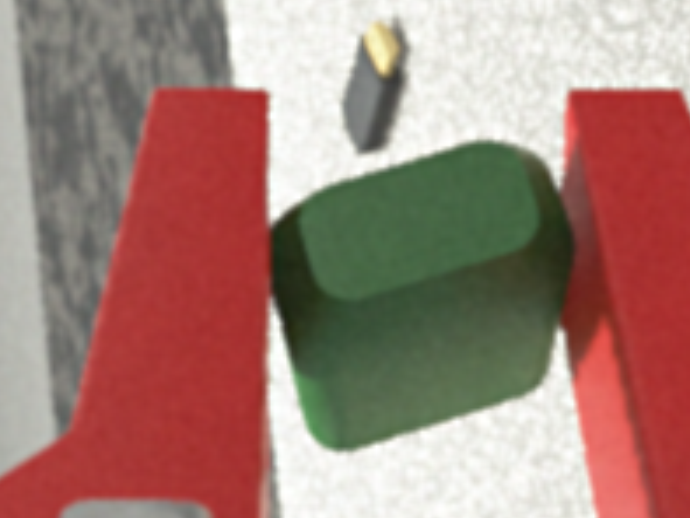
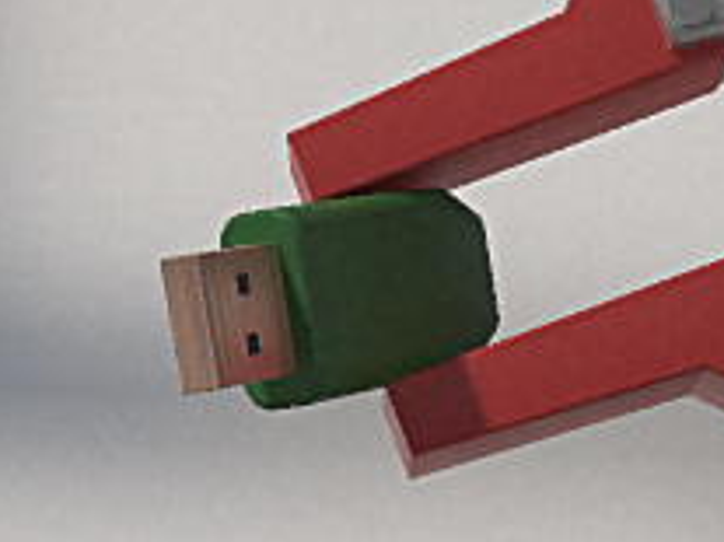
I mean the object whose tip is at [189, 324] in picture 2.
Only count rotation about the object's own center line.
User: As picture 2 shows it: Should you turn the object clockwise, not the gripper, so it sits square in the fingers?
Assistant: No
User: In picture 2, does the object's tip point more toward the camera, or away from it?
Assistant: Toward
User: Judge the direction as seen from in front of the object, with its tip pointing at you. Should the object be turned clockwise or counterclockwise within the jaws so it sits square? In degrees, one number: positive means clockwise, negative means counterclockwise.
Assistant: -16
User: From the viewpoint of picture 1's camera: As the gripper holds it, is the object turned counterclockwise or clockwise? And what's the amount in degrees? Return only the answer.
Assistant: 16° counterclockwise
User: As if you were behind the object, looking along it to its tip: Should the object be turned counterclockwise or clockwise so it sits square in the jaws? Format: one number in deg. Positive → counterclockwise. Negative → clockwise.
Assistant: -16
